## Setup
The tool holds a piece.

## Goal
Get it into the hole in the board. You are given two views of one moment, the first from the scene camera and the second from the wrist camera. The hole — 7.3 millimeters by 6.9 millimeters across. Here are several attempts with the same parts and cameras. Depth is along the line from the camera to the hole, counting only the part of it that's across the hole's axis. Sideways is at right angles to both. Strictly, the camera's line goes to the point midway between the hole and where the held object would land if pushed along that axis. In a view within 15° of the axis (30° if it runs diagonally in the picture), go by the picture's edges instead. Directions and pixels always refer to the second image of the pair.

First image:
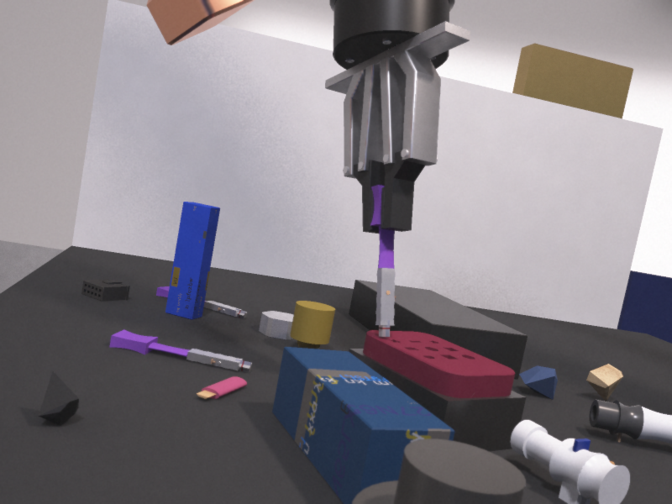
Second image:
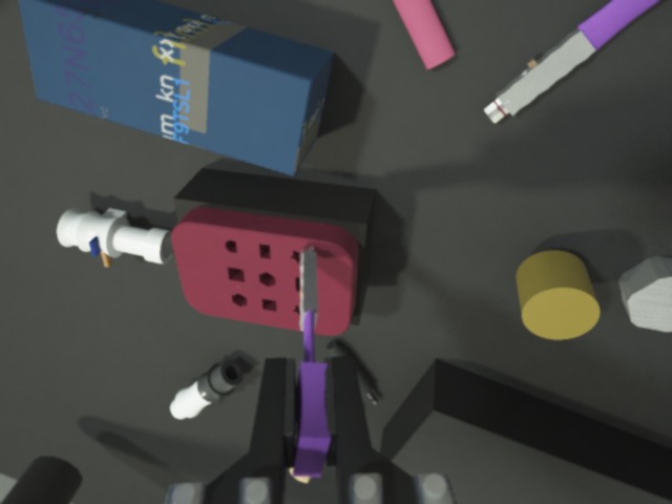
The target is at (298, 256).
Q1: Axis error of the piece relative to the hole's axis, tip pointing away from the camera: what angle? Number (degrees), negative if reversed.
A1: +5.4

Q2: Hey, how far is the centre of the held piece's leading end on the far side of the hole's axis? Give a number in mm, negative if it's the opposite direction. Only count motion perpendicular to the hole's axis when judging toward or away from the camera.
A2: -5.7

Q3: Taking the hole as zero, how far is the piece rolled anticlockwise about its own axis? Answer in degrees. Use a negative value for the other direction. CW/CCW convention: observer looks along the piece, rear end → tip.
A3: -7.6

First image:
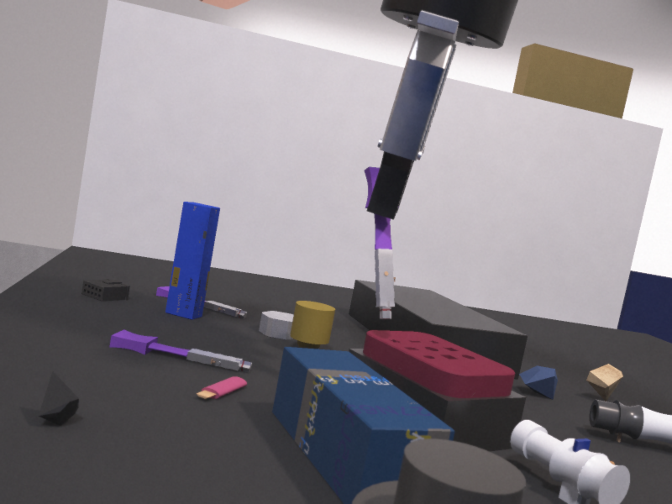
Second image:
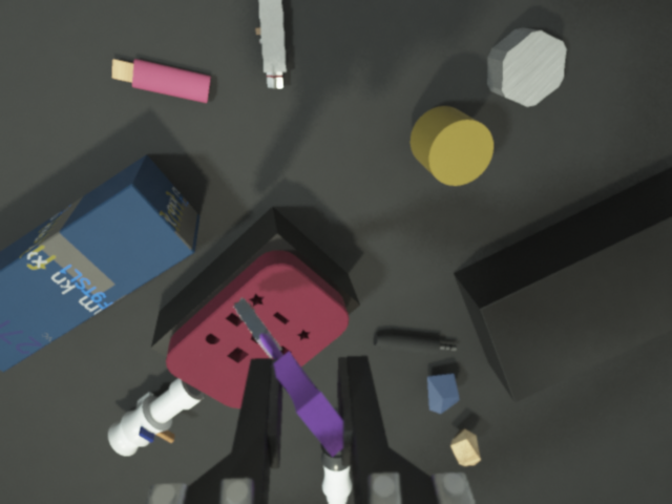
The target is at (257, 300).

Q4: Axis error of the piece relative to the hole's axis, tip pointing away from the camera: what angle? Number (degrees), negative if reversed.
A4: +14.3

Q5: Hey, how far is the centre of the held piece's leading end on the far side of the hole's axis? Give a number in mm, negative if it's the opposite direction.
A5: -7.3

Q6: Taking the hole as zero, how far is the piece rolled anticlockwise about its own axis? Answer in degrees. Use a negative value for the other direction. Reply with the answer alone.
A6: -14.7

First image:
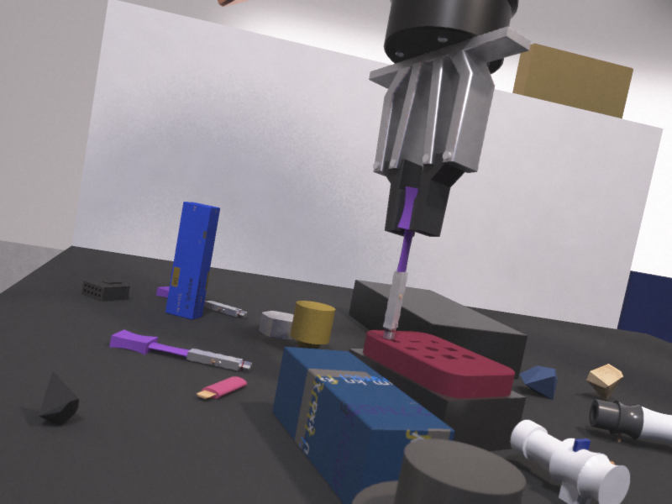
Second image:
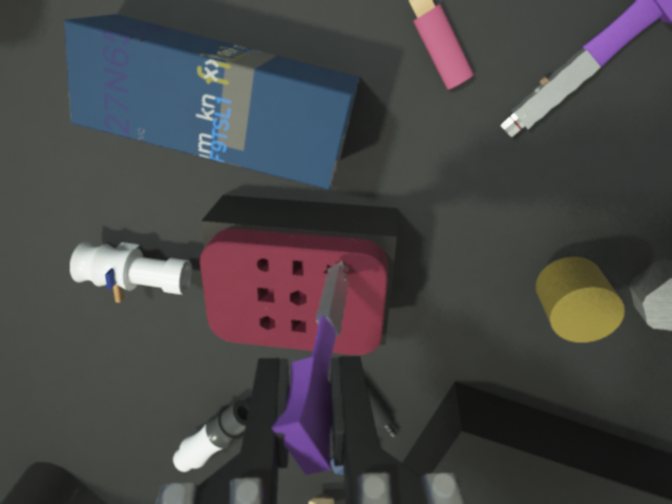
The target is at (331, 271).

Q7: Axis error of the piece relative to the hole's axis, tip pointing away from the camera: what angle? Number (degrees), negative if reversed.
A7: 0.0

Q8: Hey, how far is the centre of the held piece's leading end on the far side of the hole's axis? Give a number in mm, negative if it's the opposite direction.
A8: -3.1

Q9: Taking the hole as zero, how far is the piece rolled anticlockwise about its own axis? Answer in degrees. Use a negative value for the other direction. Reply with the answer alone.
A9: +26.8

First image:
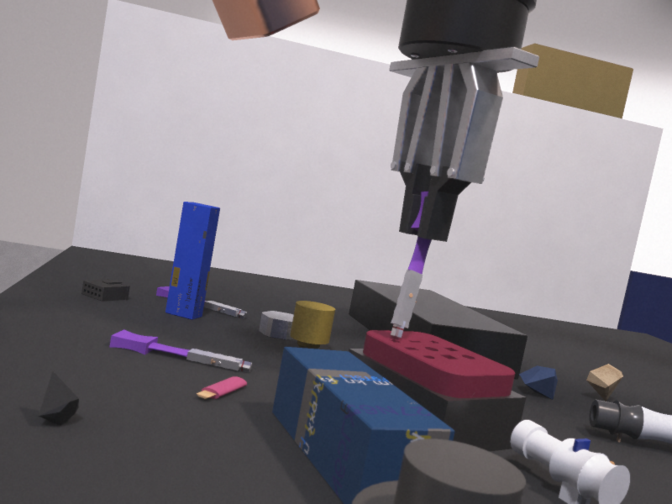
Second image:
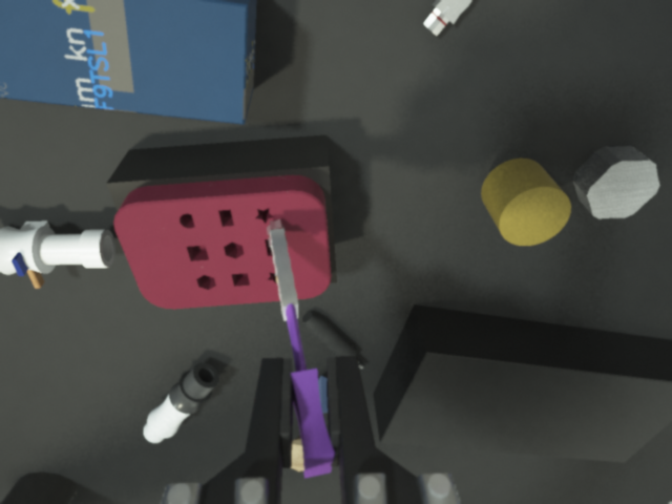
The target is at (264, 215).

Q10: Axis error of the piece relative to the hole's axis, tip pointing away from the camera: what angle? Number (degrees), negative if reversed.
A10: -12.1

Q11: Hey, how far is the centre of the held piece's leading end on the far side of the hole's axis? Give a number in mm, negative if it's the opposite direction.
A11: +2.4

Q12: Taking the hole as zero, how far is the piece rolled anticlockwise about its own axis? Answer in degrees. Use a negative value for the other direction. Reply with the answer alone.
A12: -4.6

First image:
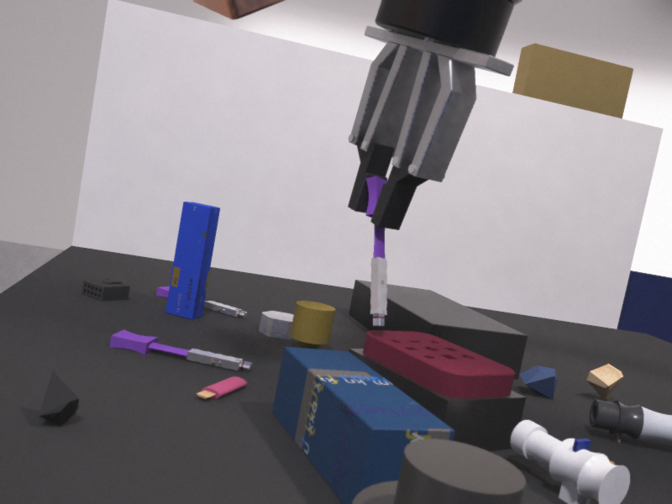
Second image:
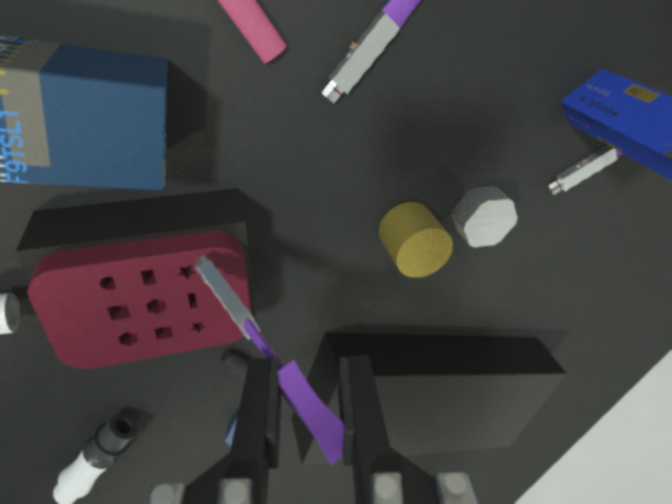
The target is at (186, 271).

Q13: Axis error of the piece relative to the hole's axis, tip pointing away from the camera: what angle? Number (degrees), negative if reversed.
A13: -1.1

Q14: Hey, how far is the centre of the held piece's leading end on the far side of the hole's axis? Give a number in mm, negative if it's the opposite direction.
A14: -9.3

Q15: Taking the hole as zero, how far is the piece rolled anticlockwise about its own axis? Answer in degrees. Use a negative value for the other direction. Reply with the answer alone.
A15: +14.8

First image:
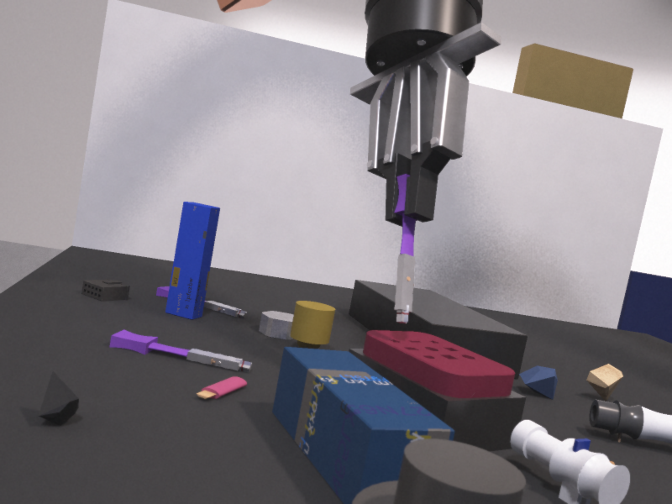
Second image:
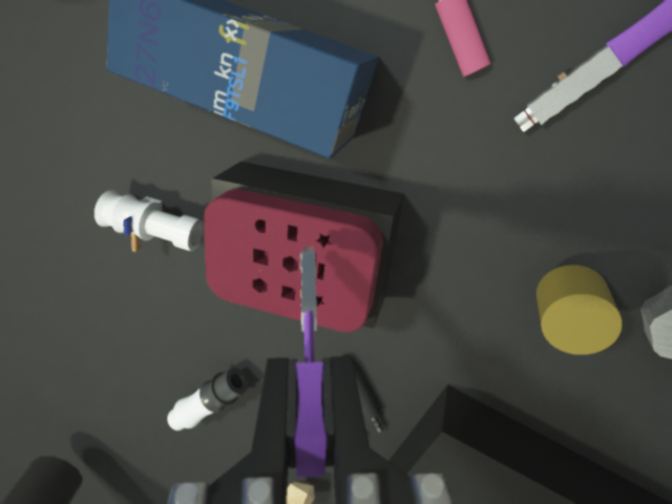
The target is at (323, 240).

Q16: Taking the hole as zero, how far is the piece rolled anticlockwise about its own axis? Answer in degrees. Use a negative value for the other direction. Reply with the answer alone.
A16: +3.4
